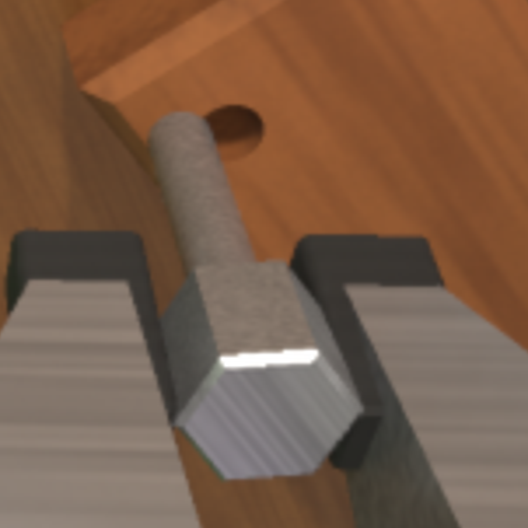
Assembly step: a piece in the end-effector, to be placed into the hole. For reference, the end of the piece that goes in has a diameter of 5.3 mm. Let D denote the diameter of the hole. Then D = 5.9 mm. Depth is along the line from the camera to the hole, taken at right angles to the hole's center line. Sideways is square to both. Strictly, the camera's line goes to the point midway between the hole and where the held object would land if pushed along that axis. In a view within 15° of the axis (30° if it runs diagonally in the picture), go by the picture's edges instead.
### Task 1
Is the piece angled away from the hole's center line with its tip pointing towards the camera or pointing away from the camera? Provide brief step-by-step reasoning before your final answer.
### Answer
If it were straight, the piece would be seen about 35° from end-on
It's seen about 31° from end-on
Its back end leans 35 - 31 = 4° towards the camera, so its tip points away from the camera
Answer: away
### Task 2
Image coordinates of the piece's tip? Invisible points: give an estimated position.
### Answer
(178, 135)
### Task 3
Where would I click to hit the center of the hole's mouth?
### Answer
(229, 133)
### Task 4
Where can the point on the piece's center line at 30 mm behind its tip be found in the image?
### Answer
(245, 347)
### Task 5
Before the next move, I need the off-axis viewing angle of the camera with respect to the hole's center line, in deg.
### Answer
36°
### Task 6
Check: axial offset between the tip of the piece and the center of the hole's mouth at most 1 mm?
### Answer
yes
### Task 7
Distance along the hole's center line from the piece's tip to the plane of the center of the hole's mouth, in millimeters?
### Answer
0.3 mm
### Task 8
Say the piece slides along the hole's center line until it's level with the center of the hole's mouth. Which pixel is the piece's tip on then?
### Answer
(177, 133)
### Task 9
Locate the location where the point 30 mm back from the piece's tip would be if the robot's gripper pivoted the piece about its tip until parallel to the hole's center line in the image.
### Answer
(260, 365)
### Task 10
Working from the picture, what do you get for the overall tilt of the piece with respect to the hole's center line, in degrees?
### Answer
4°
